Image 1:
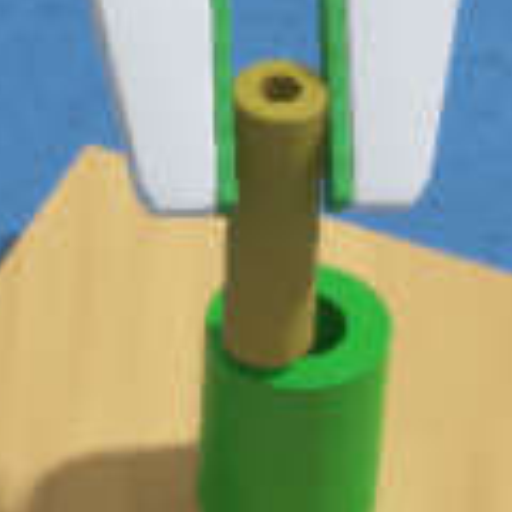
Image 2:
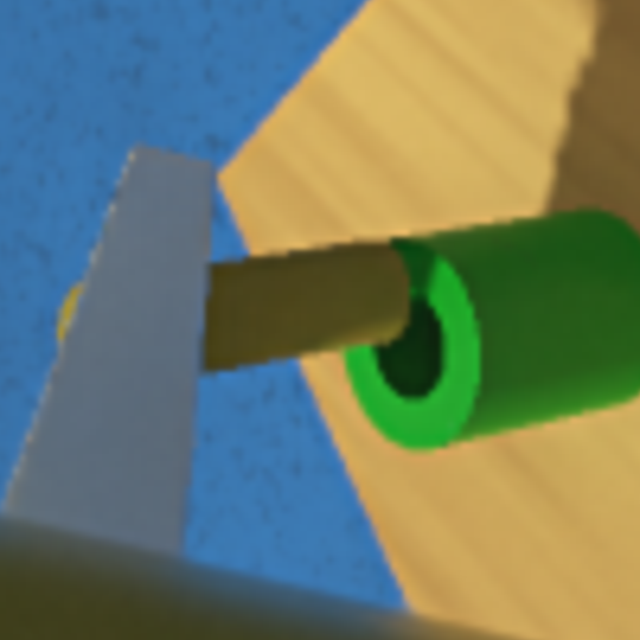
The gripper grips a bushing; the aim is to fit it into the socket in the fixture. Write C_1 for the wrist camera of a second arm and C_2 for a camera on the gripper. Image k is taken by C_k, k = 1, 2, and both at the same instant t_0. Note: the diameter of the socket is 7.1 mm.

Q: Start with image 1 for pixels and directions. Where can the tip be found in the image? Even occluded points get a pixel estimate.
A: x=266, y=334
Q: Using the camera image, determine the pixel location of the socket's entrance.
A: x=298, y=323
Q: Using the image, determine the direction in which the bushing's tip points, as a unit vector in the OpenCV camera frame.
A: [0.03, 0.71, 0.70]
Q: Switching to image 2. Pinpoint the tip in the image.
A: x=377, y=290
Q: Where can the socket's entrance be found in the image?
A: x=408, y=343
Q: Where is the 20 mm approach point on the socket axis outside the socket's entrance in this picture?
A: x=153, y=393
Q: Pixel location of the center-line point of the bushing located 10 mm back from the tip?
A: x=254, y=310
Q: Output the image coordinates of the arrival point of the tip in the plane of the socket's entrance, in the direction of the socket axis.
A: x=393, y=287
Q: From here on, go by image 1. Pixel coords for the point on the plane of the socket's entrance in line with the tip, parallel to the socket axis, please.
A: x=265, y=349
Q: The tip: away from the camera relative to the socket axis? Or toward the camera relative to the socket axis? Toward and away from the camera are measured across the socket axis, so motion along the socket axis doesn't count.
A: Toward
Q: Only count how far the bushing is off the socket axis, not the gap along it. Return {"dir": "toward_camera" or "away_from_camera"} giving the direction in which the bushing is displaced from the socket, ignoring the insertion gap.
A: {"dir": "toward_camera"}
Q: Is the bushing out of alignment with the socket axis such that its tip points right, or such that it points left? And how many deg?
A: 0 degrees
